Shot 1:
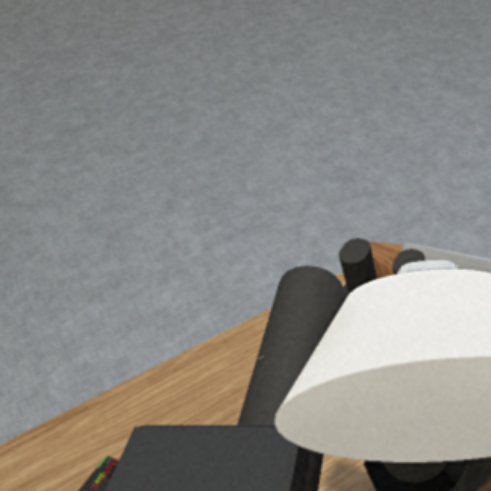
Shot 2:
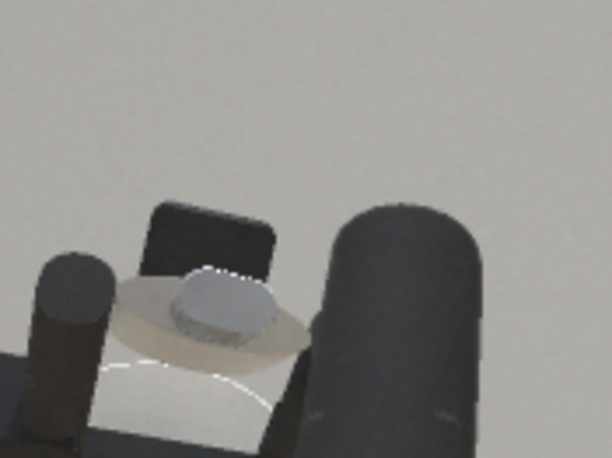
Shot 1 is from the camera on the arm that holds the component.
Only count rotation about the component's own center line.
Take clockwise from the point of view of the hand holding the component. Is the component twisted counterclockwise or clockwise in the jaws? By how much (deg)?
counterclockwise, 4°
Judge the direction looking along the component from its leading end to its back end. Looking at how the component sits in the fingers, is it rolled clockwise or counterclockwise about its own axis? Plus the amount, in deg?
clockwise, 4°
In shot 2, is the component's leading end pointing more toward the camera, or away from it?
toward
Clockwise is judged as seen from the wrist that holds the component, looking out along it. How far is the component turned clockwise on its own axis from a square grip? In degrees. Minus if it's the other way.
-4
